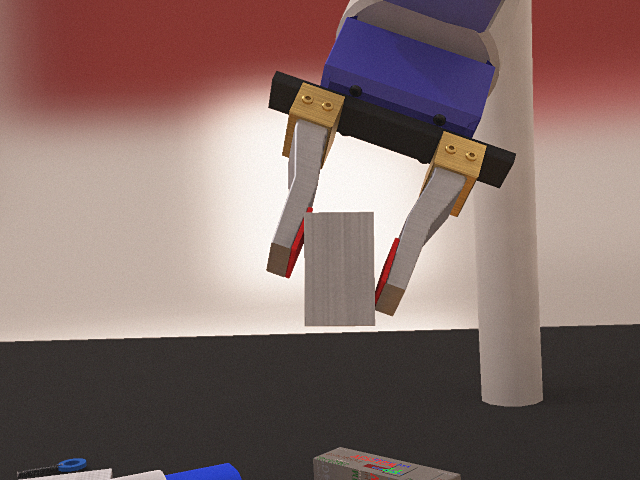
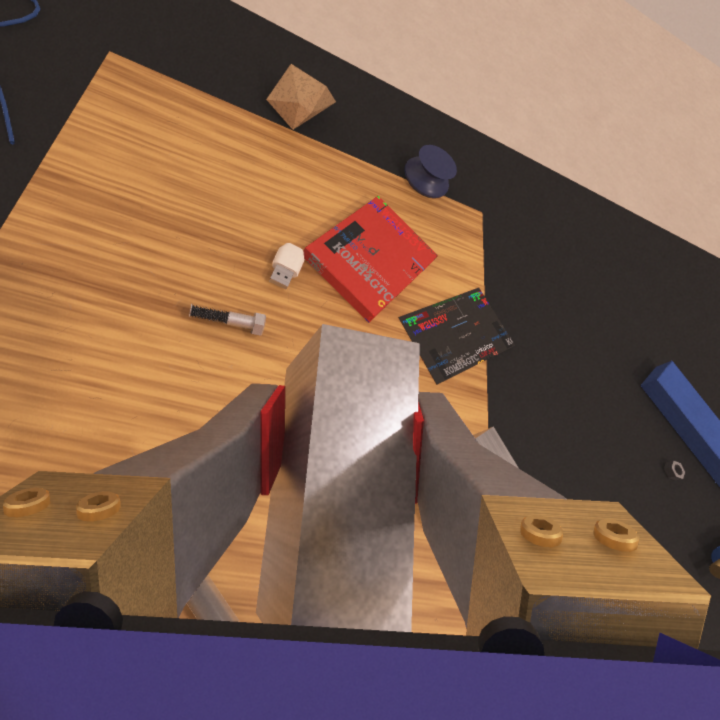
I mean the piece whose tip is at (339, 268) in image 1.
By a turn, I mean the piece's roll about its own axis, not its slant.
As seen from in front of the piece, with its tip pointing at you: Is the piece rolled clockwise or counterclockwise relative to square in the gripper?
Counterclockwise
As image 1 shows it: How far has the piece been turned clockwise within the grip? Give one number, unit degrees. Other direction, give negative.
-20
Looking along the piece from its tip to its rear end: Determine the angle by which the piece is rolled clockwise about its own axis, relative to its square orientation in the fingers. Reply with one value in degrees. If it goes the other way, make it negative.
-20
